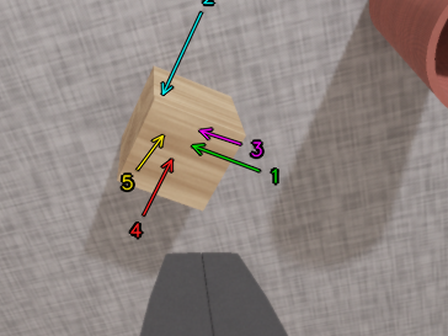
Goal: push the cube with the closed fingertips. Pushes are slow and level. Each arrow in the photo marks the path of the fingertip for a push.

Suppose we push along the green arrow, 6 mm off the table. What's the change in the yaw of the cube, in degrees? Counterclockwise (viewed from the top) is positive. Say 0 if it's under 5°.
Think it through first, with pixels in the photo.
The push goes from [259, 170] to [193, 145].
In the photo, it goes mostly left.
The center of mass is at [177, 136]. Projected to the push's height, it's at [175, 120].
The push's line passes below the center of mass.
Pushing left, below the center of mass, turns it clockwise.
Answer: -24
